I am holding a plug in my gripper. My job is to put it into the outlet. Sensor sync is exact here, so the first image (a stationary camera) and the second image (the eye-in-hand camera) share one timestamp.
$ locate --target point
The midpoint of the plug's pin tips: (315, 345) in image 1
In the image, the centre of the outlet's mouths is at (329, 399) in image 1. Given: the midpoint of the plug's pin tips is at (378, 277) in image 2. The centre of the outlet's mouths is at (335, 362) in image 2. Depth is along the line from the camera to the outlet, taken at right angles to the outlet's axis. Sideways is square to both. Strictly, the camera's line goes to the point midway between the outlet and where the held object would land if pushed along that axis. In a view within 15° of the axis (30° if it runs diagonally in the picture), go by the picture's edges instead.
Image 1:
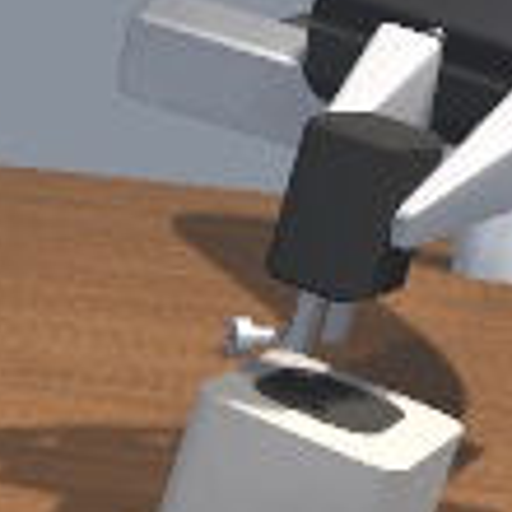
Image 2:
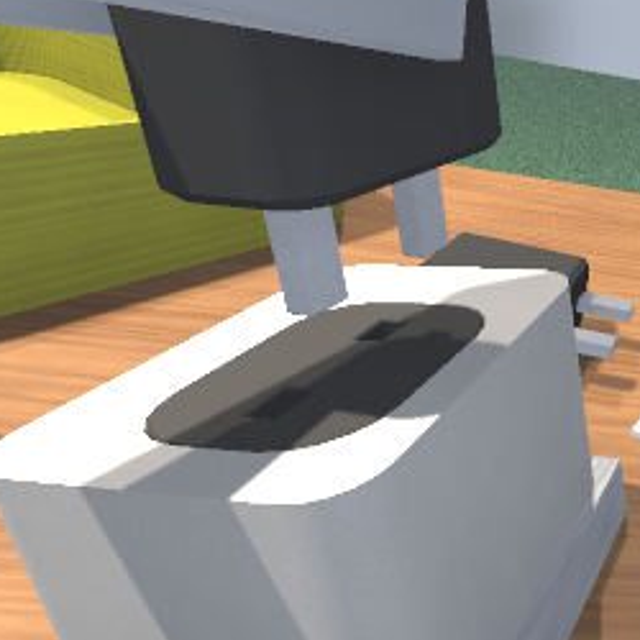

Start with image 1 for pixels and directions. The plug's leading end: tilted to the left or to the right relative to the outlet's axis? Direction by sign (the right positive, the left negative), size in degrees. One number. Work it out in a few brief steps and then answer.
Leading end at (315, 345)
50 mm back along its center line: (370, 156)
If it were straight, that would be at (377, 158)
The difference has a component of 7.6 px to the left
At about 4.07 px/mm, that's 7.6 / 4.07 = 1.9 mm
Its rear end leans asin(1.9 / 50) = 2° that way, so its leading end points to the right
=> 2

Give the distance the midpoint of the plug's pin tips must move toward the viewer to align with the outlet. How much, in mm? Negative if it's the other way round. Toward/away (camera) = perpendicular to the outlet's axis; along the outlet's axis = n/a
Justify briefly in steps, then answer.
Image 1: leading end at (315, 345), outlet at (329, 399)
Image 2: leading end at (378, 277), outlet at (335, 362)
Let g be the gap along the axis, d the offset away from image 1's camera, and s the offset to the right in image 1
s ≈ -7.8 mm
In image 1 it looks 11.3 mm out along the axis: 0.96 g + 0.26 d = 11.3
In image 2 it looks 10.6 mm out along the axis: 0.91 g - 0.36 d + 0.2 s = 10.6
Solving: g = 12.4 mm, d = -2.4 mm
=> -2.4

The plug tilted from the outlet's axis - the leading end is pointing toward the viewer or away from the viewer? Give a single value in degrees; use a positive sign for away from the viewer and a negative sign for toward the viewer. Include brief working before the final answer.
If it were straight, the plug would be seen about 76° from end-on
It's seen about 76° from end-on
Its rear end leans 76 - 76 = 0°
=> 0

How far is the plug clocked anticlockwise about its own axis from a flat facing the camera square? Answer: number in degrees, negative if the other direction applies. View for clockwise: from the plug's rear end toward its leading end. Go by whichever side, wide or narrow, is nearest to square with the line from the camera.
-20

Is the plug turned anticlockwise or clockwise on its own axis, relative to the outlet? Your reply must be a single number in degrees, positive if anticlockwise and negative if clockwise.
-5

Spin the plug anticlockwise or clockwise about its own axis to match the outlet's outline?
Anticlockwise
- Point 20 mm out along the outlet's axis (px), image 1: (354, 325)
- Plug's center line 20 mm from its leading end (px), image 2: (353, 144)
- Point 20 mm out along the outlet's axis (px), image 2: (304, 236)
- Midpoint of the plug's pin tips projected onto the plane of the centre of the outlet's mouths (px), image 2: (394, 351)
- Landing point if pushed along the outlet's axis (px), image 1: (299, 391)
